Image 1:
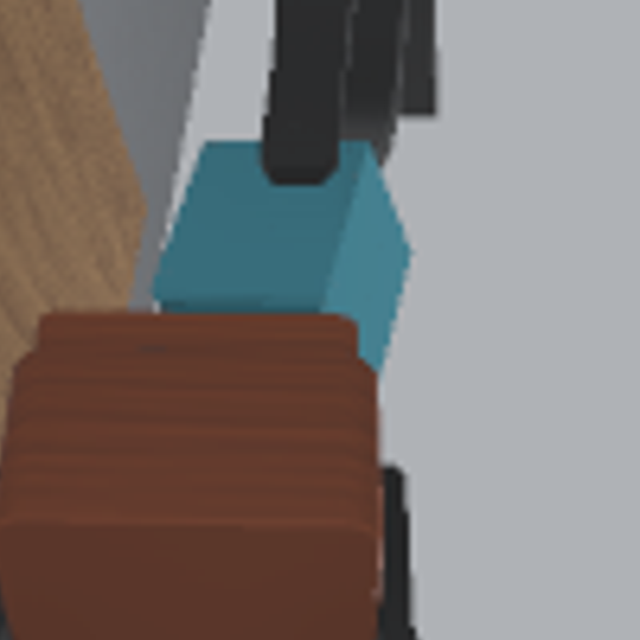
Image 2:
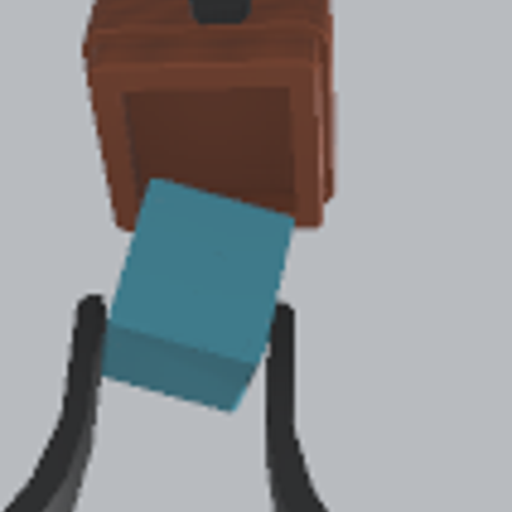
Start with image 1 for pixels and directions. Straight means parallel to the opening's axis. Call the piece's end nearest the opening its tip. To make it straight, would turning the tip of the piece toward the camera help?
Yes
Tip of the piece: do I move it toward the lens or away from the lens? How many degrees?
Toward the lens, 12°
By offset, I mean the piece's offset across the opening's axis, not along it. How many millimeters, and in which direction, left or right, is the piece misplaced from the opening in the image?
5.6 mm, right
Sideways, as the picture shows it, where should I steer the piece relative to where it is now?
Further left
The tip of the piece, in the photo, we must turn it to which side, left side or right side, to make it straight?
right
